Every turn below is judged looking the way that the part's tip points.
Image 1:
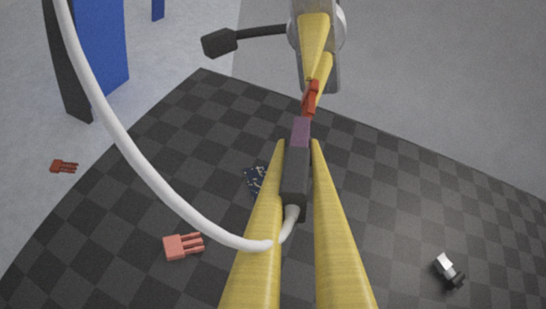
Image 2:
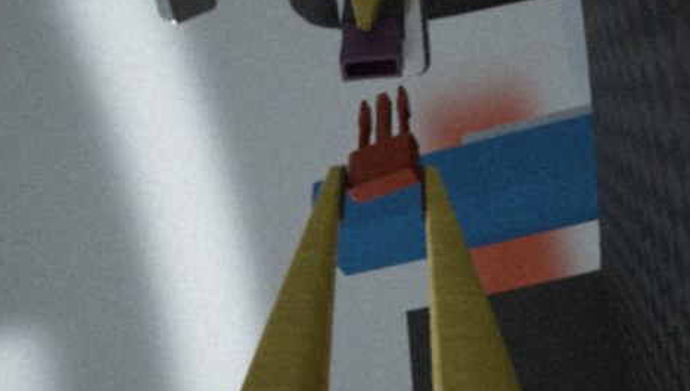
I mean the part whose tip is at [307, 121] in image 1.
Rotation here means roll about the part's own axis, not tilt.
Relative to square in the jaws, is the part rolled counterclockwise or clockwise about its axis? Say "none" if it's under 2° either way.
Counterclockwise

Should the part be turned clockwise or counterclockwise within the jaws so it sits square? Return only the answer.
Clockwise
